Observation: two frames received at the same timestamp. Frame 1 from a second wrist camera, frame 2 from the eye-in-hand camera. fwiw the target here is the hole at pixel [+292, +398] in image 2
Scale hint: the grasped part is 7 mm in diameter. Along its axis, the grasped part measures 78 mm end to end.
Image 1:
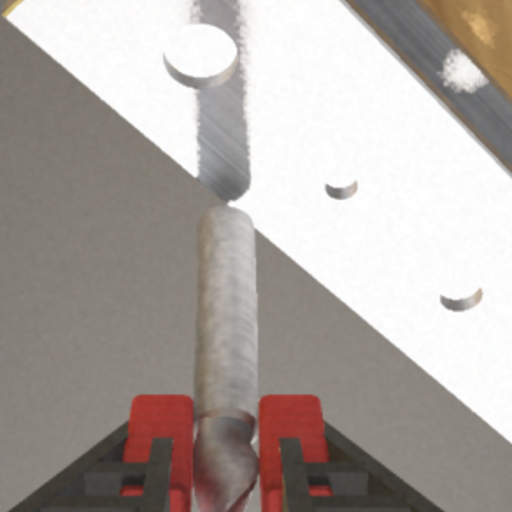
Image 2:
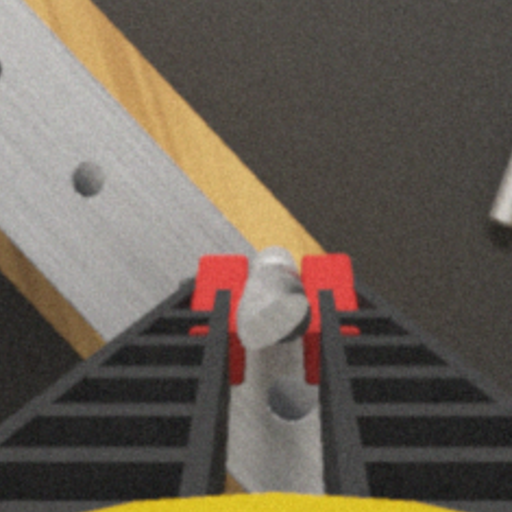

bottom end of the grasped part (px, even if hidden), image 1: (226,225)
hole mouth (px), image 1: (199,57)
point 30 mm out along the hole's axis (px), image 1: (194,234)
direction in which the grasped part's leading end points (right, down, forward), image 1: [0.00, -0.71, 0.70]
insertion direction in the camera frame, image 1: [0.00, -0.74, 0.68]
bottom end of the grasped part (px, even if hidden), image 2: (274,267)
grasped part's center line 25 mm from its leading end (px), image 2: (274,278)
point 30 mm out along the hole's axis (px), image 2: (296,431)
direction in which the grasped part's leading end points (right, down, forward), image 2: [0.00, -0.05, 1.00]
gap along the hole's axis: 3 mm
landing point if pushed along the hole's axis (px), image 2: (274,267)
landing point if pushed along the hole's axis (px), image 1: (226,210)
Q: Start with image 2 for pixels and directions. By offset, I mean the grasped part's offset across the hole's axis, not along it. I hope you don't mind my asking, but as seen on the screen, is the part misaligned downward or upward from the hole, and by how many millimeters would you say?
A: Upward, 22 mm
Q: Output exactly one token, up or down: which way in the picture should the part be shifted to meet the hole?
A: down
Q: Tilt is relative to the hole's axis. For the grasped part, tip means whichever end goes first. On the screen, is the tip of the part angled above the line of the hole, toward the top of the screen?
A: Yes
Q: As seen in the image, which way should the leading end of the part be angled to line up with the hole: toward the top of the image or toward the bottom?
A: bottom
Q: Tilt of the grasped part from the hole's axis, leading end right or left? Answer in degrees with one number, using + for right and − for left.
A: 0
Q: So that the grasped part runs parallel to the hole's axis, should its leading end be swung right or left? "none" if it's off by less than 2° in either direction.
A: none
